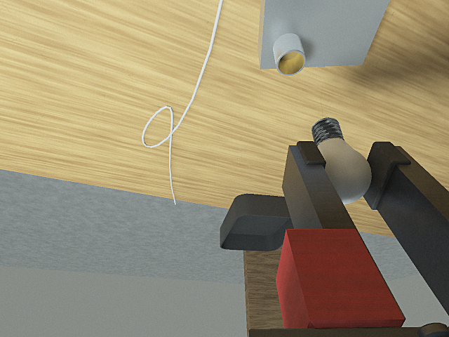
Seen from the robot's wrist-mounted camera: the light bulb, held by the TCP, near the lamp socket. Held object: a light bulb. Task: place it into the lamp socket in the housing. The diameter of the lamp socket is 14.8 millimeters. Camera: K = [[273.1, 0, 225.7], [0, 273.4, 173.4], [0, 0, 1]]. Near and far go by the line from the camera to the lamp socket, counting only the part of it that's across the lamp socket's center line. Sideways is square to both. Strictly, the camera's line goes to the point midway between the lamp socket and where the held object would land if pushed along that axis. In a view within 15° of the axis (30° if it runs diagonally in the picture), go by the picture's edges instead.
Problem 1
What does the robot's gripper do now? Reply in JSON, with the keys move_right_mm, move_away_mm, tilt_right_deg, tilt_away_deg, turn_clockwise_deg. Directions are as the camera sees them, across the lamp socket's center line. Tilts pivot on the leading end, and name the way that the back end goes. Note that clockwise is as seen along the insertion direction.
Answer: {"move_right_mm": -8.7, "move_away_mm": -11.4, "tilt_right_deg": 0, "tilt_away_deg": 0, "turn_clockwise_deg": 0}

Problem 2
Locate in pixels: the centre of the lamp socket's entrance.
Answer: (291, 63)

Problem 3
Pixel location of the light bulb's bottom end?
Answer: (324, 126)

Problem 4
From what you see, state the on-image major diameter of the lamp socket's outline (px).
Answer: 27 px

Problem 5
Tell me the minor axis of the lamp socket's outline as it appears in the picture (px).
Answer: 21 px

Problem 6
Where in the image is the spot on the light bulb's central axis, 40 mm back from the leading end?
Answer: (344, 194)

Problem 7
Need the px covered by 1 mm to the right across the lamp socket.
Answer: 1.8

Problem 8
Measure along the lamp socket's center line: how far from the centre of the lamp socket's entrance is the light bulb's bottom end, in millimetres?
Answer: 42 mm

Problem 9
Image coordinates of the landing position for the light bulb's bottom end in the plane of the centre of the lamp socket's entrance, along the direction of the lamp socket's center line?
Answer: (309, 73)
